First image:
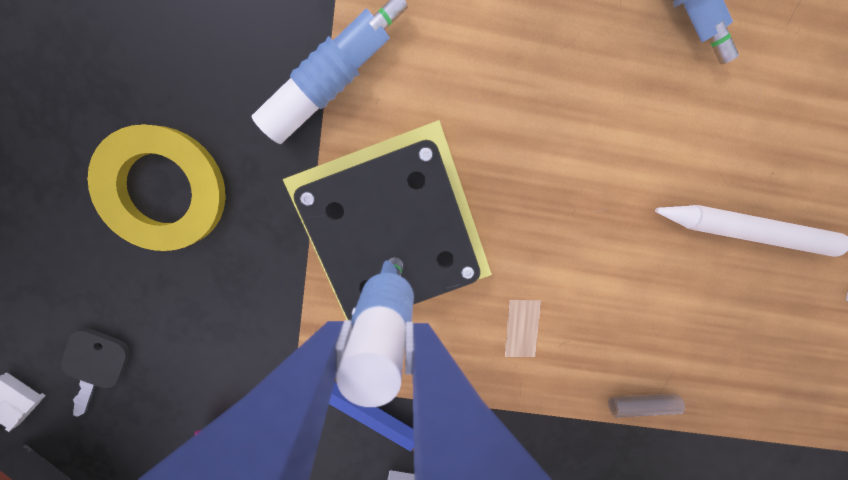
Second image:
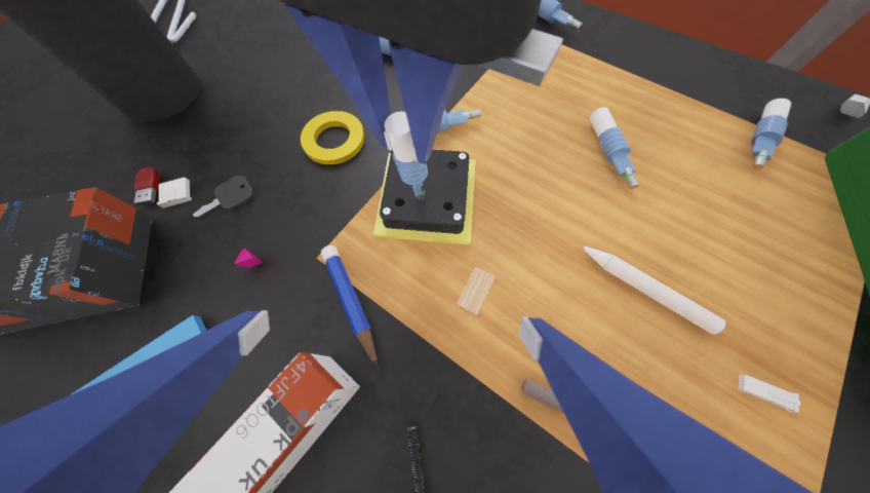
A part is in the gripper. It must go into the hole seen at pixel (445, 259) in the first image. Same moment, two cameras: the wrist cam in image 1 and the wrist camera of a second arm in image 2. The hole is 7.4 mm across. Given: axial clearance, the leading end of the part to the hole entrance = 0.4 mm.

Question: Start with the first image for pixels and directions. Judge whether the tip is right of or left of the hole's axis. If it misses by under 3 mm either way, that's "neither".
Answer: Left
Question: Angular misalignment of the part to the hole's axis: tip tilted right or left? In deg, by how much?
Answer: 4° right
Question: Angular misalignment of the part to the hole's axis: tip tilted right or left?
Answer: Right
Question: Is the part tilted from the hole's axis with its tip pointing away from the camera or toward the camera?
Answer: Toward
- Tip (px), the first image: (395, 264)
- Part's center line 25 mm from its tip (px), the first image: (389, 290)
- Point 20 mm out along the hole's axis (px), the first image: (451, 274)
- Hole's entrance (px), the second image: (448, 206)
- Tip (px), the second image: (420, 196)
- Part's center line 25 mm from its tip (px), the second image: (415, 177)
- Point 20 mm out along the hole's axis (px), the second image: (449, 190)
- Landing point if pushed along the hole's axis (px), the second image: (420, 197)
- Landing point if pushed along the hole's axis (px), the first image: (395, 264)
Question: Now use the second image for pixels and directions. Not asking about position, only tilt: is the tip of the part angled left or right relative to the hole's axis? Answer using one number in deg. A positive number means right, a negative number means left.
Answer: +5
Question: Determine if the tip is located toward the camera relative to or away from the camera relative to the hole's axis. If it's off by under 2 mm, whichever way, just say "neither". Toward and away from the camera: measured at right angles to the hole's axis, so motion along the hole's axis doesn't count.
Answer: Away
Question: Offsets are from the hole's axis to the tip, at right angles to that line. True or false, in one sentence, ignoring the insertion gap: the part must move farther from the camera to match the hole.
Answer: False, it must not move farther from the camera.
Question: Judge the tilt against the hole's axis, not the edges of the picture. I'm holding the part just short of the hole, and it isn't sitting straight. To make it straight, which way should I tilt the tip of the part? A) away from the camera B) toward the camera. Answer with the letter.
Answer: B
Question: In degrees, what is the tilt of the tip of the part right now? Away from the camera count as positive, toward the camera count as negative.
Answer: +2°
